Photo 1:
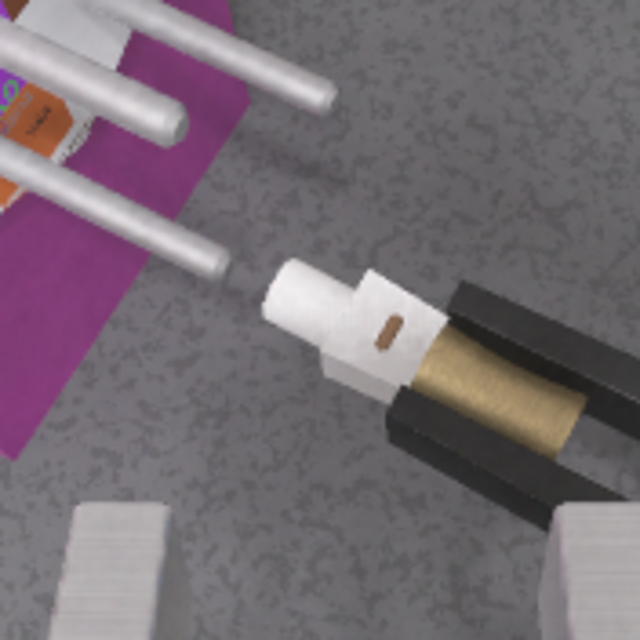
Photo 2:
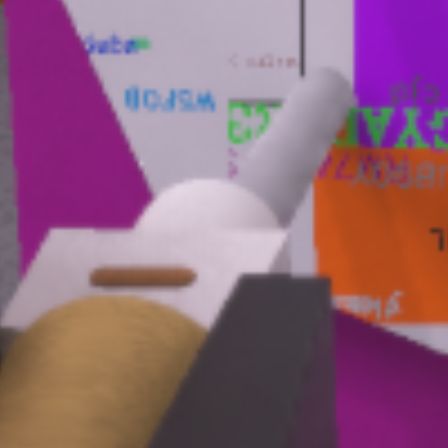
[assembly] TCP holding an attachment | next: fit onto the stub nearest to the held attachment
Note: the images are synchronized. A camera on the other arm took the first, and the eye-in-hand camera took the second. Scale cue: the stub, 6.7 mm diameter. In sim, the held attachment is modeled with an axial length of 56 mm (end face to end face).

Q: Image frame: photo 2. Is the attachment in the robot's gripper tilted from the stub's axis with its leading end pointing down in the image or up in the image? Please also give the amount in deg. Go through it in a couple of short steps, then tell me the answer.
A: Leading end at (211, 248)
30 mm back along its center line: (120, 418)
If it were straight, that would be at (118, 393)
The difference has a component of 26.1 px down in the image
At about 14.84 px/mm, that's 26.1 / 14.84 = 1.8 mm
Its rear end leans asin(1.8 / 30) = 3° that way, so its leading end points up in the image
Answer: up, 3 deg

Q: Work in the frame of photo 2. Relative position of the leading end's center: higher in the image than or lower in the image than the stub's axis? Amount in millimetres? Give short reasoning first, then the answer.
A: Leading end at (211, 248), stub at (235, 242)
Gap along the axis ≈ 10.6 mm
Pushed straight on, it lands at (236, 210)
Its miss has a component of 31.7 px up in the image
Scale that way ≈ 11.37 px/mm
Offset = 31.7 / 11.37 = 2.8 mm
Answer: higher, 2.8 mm
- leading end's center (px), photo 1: (279, 288)
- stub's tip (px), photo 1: (229, 270)
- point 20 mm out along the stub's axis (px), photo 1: (326, 319)
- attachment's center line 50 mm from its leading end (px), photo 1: (533, 422)
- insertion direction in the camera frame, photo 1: [-0.88, -0.46, 0.15]
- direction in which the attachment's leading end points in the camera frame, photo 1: [-0.88, -0.47, 0.09]
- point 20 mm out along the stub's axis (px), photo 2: (185, 323)
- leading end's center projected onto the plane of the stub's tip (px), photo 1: (227, 262)
